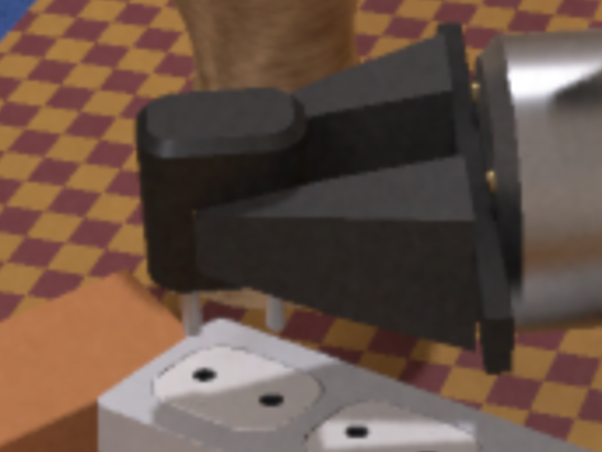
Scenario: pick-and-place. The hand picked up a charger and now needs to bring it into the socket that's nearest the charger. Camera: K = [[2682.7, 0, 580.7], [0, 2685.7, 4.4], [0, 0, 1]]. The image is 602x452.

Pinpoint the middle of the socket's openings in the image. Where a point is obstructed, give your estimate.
(237,387)

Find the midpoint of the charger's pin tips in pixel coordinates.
(234,329)

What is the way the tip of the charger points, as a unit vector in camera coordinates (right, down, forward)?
[-0.02, 0.84, 0.54]

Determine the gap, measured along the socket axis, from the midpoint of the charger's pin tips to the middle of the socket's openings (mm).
14.5 mm

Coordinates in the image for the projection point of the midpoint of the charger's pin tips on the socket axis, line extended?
(237,332)

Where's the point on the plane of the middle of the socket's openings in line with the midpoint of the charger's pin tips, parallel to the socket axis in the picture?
(234,384)

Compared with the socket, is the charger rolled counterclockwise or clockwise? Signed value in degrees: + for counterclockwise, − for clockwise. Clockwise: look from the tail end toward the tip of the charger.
37.9

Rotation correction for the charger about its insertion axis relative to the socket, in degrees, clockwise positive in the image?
+37.9

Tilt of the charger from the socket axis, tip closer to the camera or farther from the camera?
farther
